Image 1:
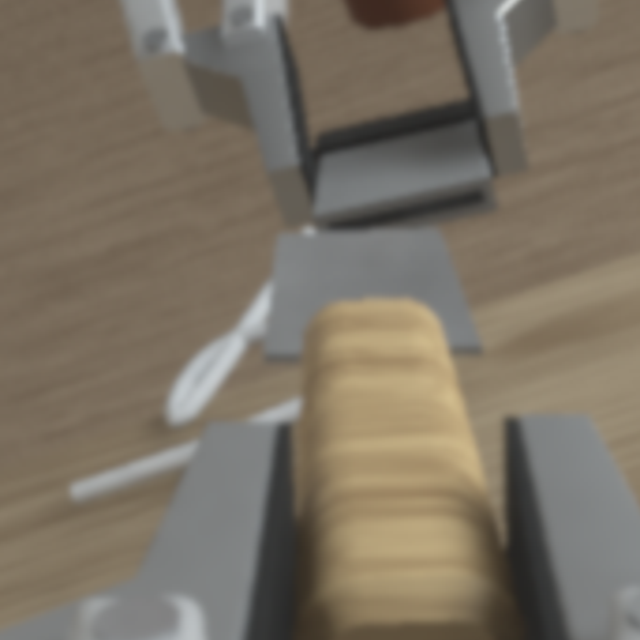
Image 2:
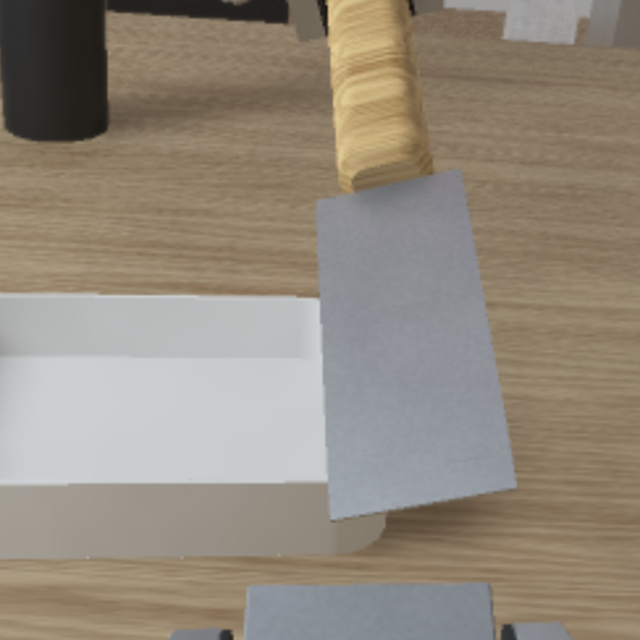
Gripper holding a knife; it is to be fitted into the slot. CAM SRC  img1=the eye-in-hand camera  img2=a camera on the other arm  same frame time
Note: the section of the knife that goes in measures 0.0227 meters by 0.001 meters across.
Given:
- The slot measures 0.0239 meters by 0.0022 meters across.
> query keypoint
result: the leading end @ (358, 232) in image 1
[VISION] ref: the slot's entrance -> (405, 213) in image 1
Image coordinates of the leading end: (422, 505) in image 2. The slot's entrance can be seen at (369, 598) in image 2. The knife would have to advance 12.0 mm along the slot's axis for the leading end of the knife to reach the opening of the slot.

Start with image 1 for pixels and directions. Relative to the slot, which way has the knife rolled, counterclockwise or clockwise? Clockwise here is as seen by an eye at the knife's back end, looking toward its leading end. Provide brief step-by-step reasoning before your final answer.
Across its leading end, its midline runs from (278, 235) to (438, 229)
Matched to the slot, that would run from (280, 251) to (436, 214)
So it's rolled about 11° clockwise
Answer: clockwise
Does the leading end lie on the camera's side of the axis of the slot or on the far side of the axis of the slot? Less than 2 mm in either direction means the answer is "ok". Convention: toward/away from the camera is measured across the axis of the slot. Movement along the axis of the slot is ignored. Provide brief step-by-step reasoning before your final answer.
Image 1: leading end at (358, 232), slot at (405, 213)
Image 2: leading end at (422, 505), slot at (369, 598)
Let g be the gap along the axis, d the offset away from image 1's camera, and s the offset to the right in image 1
s ≈ -6.8 mm
In image 1 it looks 2.3 mm out along the axis: 0.27 g + 0.96 d + 0.05 s = 2.3
In image 2 it looks 11.0 mm out along the axis: 0.81 g - 0.57 d - 0.14 s = 11.0
Solving: g = 12.0 mm, d = -0.6 mm
Answer: ok
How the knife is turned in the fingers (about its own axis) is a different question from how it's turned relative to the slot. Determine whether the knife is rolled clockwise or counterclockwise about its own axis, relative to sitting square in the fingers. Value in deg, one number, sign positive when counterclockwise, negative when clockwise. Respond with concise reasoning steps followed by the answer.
Across its leading end, its midline runs from (278, 235) to (438, 229)
Square in the fingers, that would run from (278, 235) to (438, 229)
So it's rolled about 0°
Answer: 0
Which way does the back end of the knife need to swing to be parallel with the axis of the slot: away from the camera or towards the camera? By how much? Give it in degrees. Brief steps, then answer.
If it were straight, the knife would be seen about 16° from end-on
It's seen about 12° from end-on
Its back end leans 16 - 12 = 4° towards the camera, so its leading end points away from the camera
Answer: away, 4 deg
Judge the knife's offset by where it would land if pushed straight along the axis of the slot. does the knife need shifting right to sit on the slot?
yes
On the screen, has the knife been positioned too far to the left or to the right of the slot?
It has been positioned too far to the left.
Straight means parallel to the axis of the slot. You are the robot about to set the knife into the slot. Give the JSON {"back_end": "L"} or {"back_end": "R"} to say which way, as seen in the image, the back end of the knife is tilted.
{"back_end": "R"}
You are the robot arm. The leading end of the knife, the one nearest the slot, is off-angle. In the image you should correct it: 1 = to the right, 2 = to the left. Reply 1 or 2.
1
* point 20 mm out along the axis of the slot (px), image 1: (407, 253)
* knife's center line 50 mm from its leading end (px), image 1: (369, 327)
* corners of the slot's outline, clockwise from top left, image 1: (324, 224), (482, 188), (485, 202), (328, 238)
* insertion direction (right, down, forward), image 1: [0.03, -0.20, 0.98]
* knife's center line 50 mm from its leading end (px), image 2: (393, 232)
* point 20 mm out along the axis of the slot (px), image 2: (368, 468)
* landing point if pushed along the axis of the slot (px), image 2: (426, 586)
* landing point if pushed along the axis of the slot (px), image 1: (359, 209)
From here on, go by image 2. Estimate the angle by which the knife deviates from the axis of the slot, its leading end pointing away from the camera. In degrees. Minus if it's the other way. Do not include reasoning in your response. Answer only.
4
